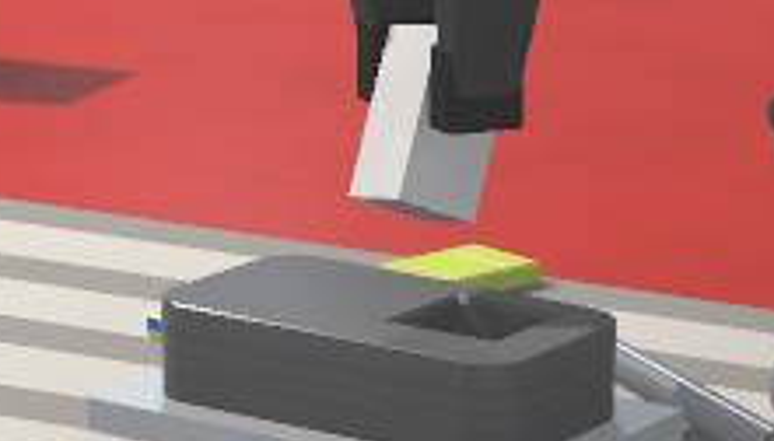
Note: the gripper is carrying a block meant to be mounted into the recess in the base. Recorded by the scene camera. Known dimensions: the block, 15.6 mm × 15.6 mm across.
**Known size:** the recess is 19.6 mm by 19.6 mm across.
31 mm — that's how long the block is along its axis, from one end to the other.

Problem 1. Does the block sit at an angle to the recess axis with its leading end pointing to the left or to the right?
Left
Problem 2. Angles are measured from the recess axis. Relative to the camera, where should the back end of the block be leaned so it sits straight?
Toward the camera
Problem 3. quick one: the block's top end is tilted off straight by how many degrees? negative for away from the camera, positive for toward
-21°
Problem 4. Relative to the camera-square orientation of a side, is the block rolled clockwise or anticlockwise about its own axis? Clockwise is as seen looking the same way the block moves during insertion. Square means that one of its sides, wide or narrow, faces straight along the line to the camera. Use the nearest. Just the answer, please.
Anticlockwise
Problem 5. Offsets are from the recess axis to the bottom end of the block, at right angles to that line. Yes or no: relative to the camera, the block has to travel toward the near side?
Yes
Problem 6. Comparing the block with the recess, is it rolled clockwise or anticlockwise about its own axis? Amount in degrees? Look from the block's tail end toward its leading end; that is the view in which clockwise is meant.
Clockwise, 25°
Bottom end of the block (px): (411, 210)
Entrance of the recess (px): (475, 317)
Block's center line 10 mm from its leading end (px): (424, 154)
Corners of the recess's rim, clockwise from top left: (393, 320), (458, 295), (556, 314), (492, 339)
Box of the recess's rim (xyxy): [393, 295, 556, 339]
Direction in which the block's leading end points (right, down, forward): [-0.22, 0.97, -0.09]
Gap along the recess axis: 0.0152 m
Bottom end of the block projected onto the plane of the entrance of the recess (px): (410, 296)
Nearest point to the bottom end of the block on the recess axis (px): (476, 230)
